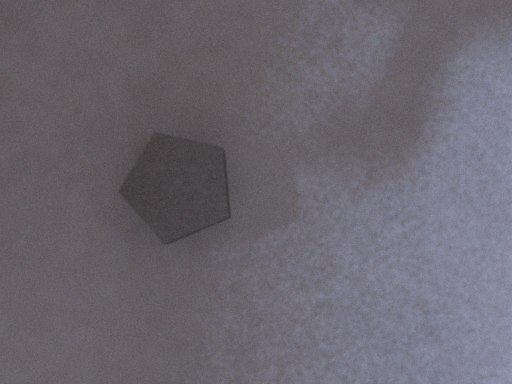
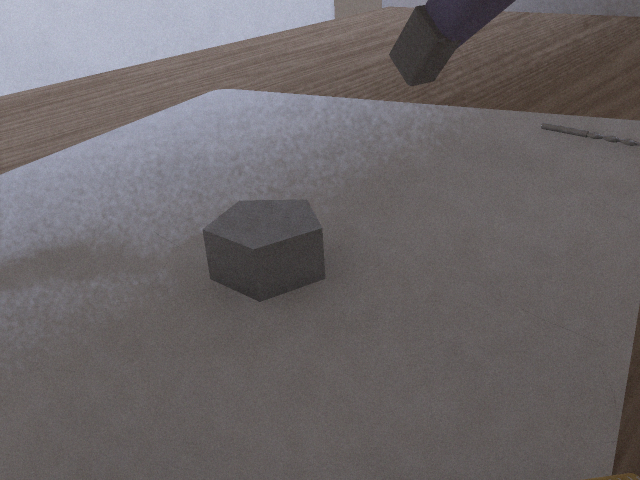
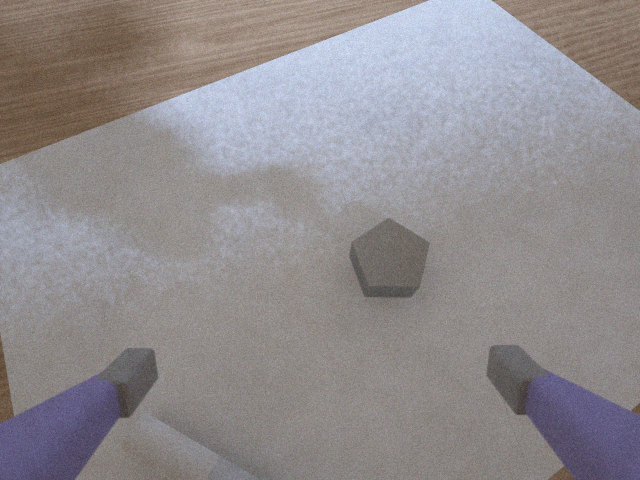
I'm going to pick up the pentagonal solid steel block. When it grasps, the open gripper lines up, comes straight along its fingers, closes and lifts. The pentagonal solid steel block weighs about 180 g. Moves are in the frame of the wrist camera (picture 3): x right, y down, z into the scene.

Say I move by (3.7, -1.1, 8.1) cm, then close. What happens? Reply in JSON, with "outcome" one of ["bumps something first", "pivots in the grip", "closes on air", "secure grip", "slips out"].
{"outcome": "secure grip"}

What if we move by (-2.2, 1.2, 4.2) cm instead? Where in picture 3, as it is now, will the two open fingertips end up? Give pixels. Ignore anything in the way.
(153, 356) and (385, 354)

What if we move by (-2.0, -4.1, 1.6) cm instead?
(122, 227) and (406, 225)
